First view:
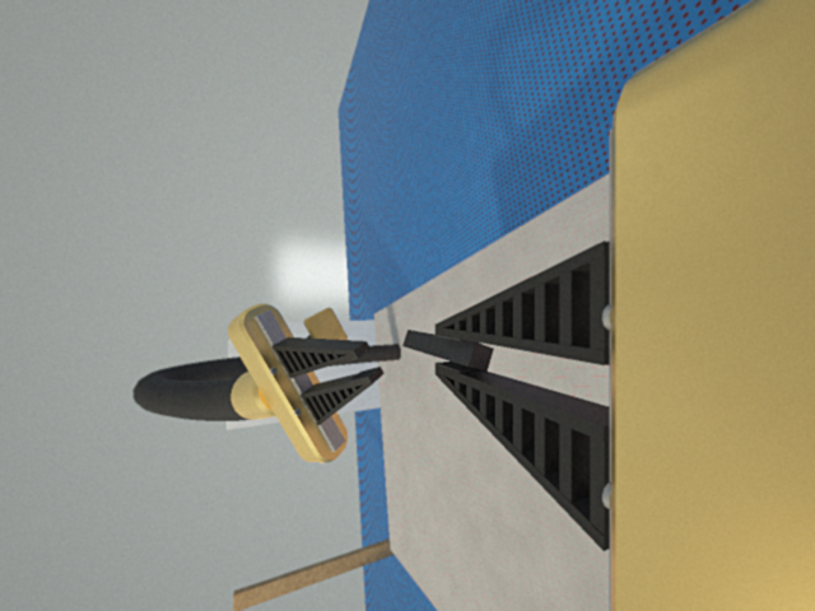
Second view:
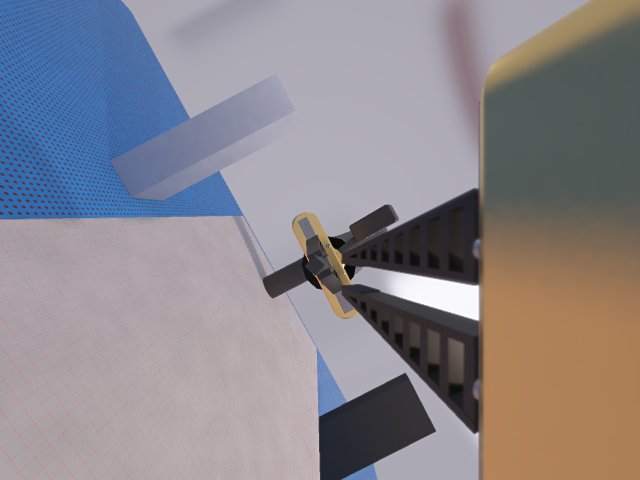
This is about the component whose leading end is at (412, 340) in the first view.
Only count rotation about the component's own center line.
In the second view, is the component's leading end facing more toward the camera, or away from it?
toward
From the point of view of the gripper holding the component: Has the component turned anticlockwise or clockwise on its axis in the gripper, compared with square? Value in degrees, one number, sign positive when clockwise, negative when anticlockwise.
20
